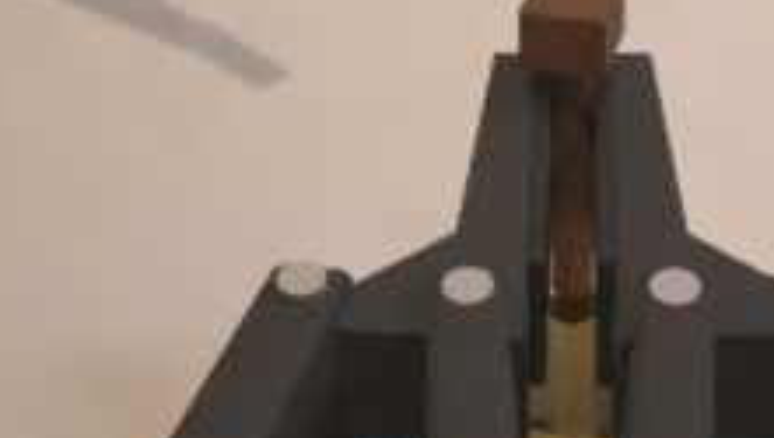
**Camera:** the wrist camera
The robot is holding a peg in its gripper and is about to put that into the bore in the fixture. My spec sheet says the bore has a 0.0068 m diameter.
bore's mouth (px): (571, 302)
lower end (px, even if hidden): (571, 286)
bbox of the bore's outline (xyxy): [546, 284, 597, 321]
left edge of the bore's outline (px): (546, 302)
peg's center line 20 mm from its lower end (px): (572, 171)
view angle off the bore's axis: 43°
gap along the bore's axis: 3.2 mm
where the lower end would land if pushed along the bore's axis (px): (571, 302)
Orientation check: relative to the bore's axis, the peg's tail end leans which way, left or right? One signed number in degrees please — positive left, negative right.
-1
